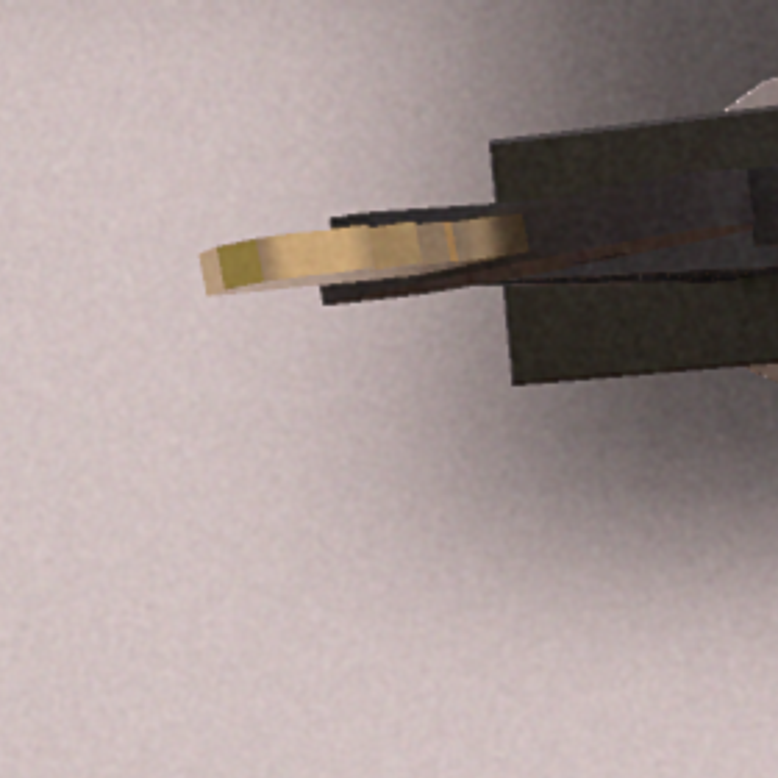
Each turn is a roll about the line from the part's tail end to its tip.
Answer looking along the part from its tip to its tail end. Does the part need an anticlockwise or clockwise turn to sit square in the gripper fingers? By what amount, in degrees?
5° clockwise
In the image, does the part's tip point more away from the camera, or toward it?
toward
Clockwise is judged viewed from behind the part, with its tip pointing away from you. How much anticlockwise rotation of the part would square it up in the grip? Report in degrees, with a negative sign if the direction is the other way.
5
